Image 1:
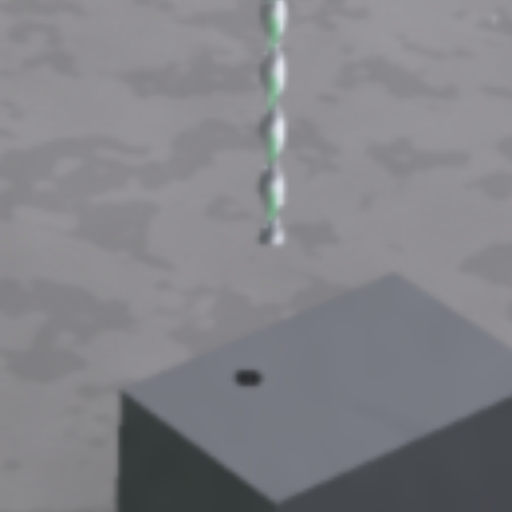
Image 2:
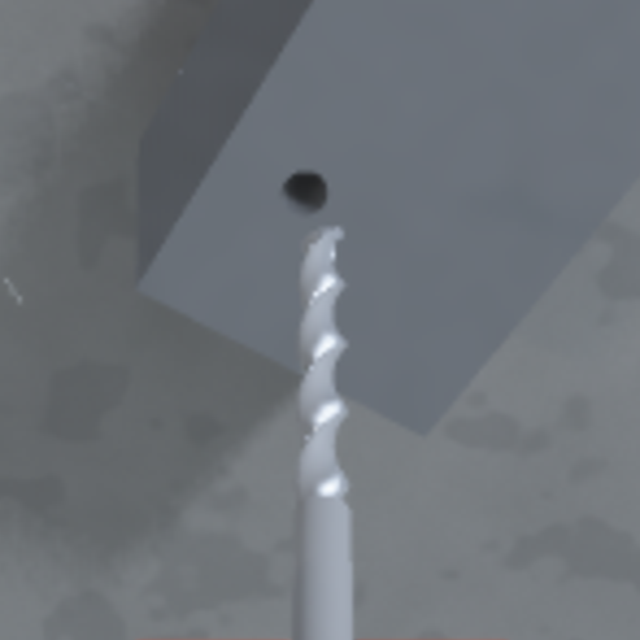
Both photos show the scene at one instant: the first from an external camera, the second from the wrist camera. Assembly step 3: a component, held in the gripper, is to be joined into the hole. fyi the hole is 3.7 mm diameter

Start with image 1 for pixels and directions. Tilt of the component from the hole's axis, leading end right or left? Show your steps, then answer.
Leading end at (269, 241)
30 mm back along its center line: (272, 20)
If it were straight, that would be at (282, 31)
The difference has a component of 10.8 px left
At about 8.33 px/mm, that's 10.8 / 8.33 = 1.3 mm
Its rear end leans asin(1.3 / 30) = 2° that way, so its leading end points right
=> Right

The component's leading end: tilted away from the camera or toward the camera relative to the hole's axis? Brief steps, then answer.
If it were straight, the component would be seen about 58° from end-on
It's seen about 63° from end-on
Its rear end leans 63 - 58 = 5° away from the camera, so its leading end points toward the camera
=> Toward

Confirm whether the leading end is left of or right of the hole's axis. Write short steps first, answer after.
Leading end at (269, 241), hole at (247, 378)
Gap along the axis ≈ 16.9 mm
Pushed straight in, it lands at (263, 353)
Its miss has a component of 14.0 px right
Scale that way ≈ 7.99 px/mm
Offset = 14.0 / 7.99 = 1.8 mm
=> Right

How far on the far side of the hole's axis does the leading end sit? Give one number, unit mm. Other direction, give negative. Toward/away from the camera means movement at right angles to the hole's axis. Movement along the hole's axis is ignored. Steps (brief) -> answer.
Image 1: leading end at (269, 241), hole at (247, 378)
Image 2: leading end at (322, 238), hole at (304, 193)
Let g be the gap along the axis, d the offset away from image 1's camera, and s the offset to the right in image 1
s ≈ 1.7 mm
In image 1 it looks 17.1 mm out along the axis: 0.83 g + 0.56 d = 17.1
In image 2 it looks 3.0 mm out along the axis: 0.48 g - 0.86 d - 0.14 s = 3.0
Solving: g = 16.8 mm, d = 5.6 mm
=> 5.6

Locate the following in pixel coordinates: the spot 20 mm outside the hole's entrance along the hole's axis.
(255, 243)

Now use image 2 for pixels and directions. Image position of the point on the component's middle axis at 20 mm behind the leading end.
(322, 389)

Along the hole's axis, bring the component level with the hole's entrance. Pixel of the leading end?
(307, 120)
